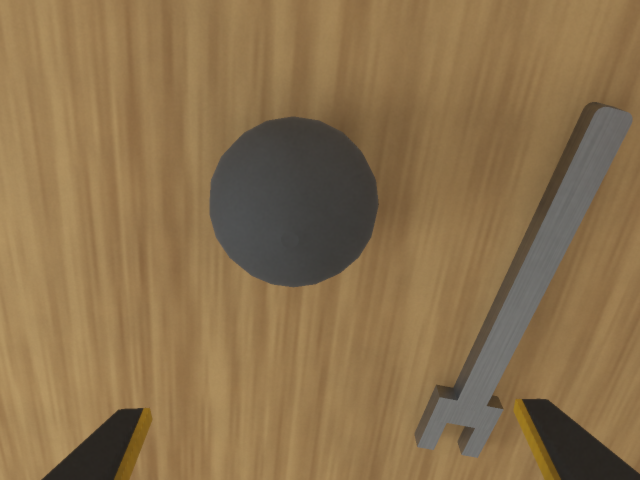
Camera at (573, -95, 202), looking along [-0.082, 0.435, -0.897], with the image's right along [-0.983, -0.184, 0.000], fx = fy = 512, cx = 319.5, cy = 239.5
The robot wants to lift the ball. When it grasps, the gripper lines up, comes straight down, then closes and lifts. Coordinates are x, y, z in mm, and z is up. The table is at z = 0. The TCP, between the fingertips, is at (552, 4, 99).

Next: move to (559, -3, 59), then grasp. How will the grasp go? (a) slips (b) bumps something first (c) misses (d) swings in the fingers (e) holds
c
